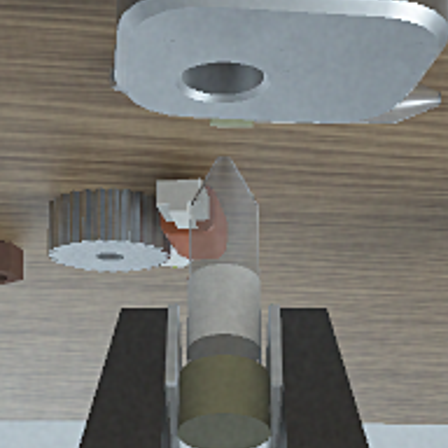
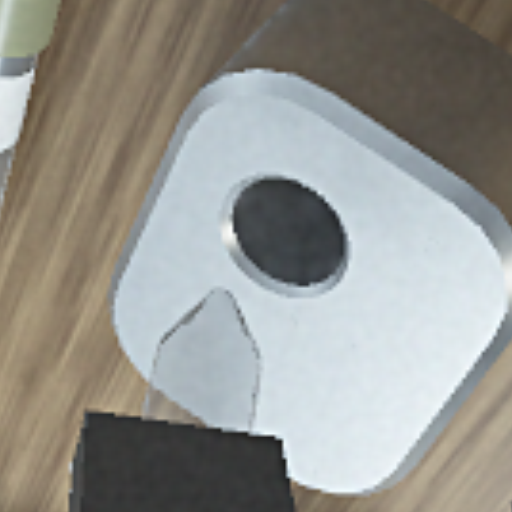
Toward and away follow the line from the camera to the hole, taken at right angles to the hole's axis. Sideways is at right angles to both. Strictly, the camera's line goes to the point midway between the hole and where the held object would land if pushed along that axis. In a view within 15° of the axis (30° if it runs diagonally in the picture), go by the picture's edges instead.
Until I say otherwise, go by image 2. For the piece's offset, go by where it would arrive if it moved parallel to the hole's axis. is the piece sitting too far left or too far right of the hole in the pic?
too far left

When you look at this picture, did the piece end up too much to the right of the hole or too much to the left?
left

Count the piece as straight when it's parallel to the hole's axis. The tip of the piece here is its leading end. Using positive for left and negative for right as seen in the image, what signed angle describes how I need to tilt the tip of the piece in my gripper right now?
-19°

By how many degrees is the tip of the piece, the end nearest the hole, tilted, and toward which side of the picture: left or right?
19° to the left

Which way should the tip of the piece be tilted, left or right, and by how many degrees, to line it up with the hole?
Right, 19 degrees
